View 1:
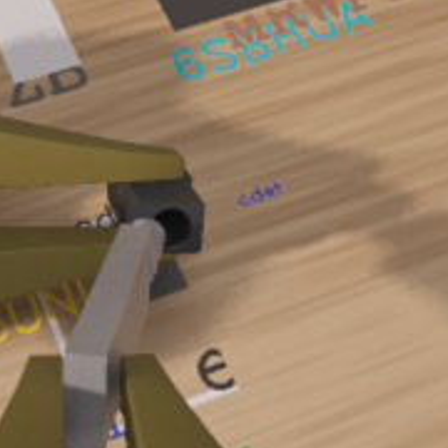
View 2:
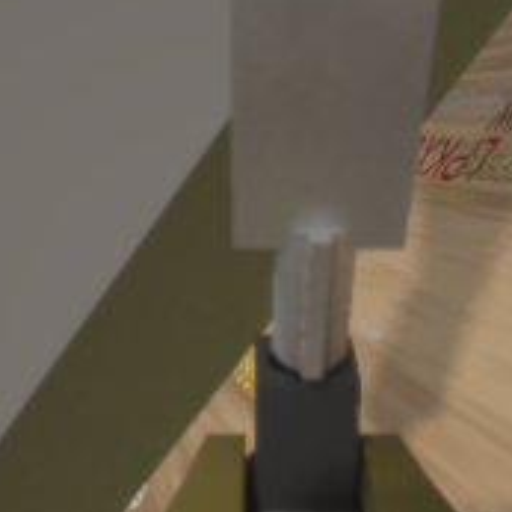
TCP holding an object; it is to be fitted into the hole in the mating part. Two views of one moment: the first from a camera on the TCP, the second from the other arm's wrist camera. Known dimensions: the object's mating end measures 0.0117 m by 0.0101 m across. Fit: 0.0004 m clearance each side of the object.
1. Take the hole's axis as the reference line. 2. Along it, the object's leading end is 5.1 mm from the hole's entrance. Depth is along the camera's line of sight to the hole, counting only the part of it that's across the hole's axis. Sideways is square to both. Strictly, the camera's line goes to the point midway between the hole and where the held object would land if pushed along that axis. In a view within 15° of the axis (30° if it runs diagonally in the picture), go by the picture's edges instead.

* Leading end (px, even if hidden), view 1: (145, 236)
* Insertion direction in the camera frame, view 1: [-0.10, -0.44, 0.89]
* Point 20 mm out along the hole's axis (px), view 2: (308, 225)
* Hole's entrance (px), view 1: (170, 228)
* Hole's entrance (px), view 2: (305, 358)
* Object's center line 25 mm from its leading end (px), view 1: (131, 275)
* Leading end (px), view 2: (309, 347)
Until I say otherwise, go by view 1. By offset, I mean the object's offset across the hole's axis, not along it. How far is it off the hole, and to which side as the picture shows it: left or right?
7 mm to the left
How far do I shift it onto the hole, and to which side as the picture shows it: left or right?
7 mm to the right
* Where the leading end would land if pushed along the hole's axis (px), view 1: (142, 229)
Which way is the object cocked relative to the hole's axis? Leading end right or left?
Right
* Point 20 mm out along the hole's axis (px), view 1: (187, 257)
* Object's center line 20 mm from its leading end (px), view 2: (317, 225)
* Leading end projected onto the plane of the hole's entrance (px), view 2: (308, 381)
